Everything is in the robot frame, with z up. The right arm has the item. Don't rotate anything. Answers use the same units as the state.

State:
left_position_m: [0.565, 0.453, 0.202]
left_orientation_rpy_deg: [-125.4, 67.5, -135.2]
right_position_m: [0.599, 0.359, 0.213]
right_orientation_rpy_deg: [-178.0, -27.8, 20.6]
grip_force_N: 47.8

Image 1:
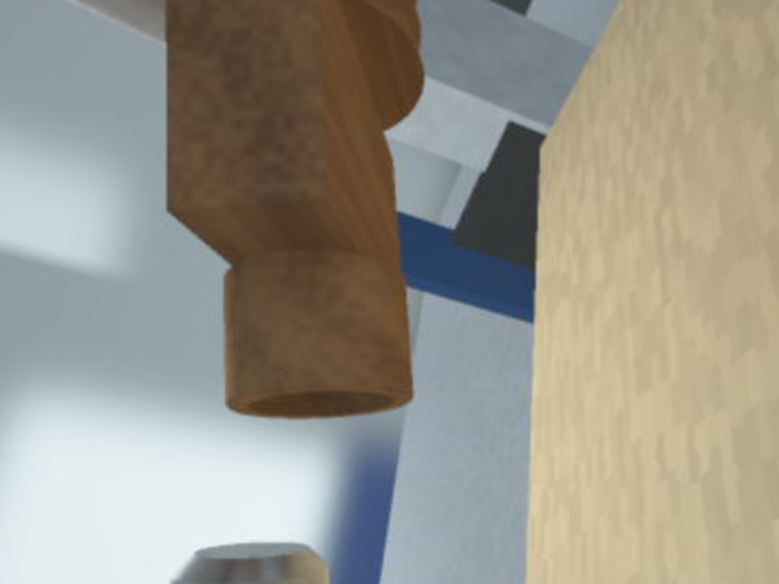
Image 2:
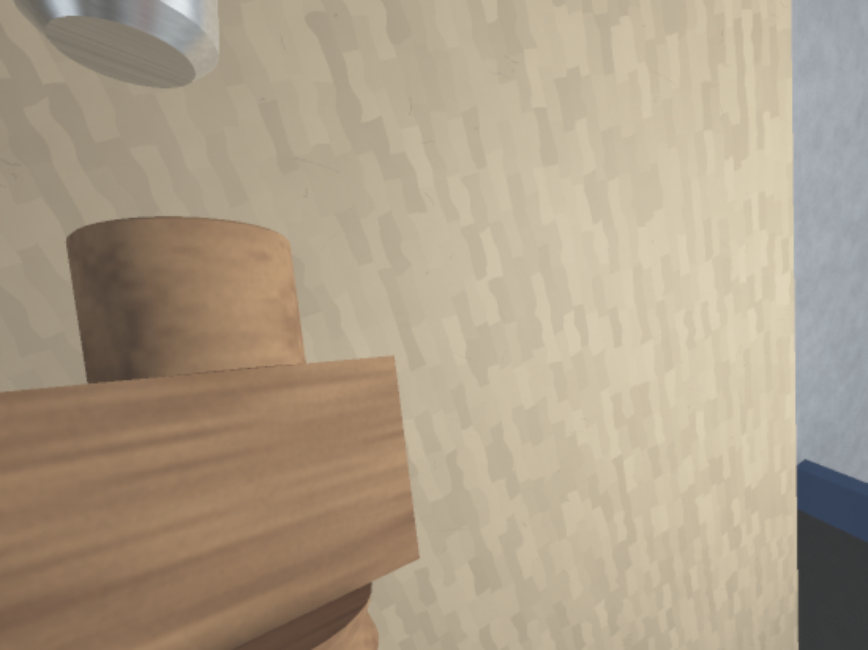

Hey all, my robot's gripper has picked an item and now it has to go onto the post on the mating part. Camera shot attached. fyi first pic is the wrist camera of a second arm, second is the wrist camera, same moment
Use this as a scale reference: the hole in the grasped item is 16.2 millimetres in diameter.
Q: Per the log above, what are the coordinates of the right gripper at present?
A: [0.599, 0.359, 0.213]
